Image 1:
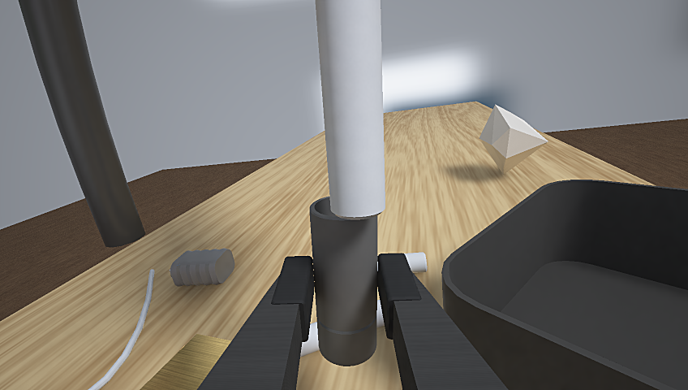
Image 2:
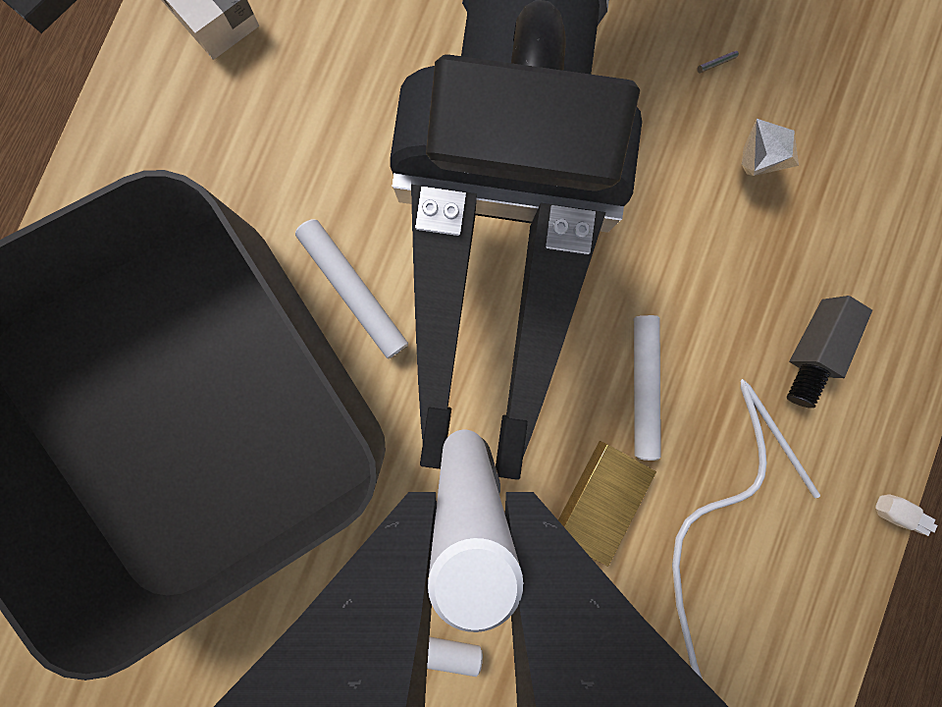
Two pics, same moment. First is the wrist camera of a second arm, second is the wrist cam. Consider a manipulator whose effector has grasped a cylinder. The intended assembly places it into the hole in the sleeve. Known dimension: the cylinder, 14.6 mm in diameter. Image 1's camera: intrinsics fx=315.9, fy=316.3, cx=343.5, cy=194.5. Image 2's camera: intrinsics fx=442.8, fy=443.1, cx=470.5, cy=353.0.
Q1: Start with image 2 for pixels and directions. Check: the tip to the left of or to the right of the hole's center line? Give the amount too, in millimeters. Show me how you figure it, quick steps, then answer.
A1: Tip at [464, 450], hole at [470, 487]
Gap along the axis ≈ 3.1 mm
Pushed straight in, it lands at [464, 448]
Its miss has a component of 5.8 px left
Scale that way ≈ 2.87 px/mm
Offset = 5.8 / 2.87 = 2.0 mm
=> 2.0 mm left
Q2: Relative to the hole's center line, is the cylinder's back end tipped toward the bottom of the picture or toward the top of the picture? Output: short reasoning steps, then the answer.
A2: Tip at [464, 450]
50 mm back along its center line: [468, 504]
If it were straight, that would be at [463, 491]
The difference has a component of 13.2 px toward the bottom of the picture
At about 4.42 px/mm, that's 13.2 / 4.42 = 3.0 mm
Its back end leans asin(3.0 / 50) = 3° that way, so its tip points toward the top of the picture
=> down
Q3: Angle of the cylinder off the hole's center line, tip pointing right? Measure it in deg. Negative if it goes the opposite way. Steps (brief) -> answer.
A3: Tip at [464, 450]
50 mm back along its center line: [468, 504]
If it were straight, that would be at [463, 491]
The difference has a component of 5.0 px right
At about 4.38 px/mm, that's 5.0 / 4.38 = 1.1 mm
Its back end leans asin(1.1 / 50) = 1° that way, so its tip points left
=> -1
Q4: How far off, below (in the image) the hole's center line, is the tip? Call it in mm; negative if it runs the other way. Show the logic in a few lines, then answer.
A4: Tip at [464, 450], hole at [470, 487]
Gap along the axis ≈ 3.1 mm
Pushed straight in, it lands at [464, 448]
Its miss has a component of 39.1 px toward the top of the picture
Scale that way ≈ 2.9 px/mm
Offset = 39.1 / 2.9 = 13.5 mm
=> -13.5
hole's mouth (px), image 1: [343, 205]
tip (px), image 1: [358, 211]
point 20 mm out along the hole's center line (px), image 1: [341, 140]
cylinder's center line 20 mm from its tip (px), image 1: [354, 136]
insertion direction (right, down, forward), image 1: [0.03, 0.94, 0.33]
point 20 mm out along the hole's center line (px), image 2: [470, 505]
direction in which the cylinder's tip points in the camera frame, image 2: [-0.04, -0.03, 1.00]
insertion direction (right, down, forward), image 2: [-0.01, 0.03, 1.00]
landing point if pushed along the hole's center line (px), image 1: [358, 222]
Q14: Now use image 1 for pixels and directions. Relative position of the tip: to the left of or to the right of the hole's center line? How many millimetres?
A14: 4.2 mm right
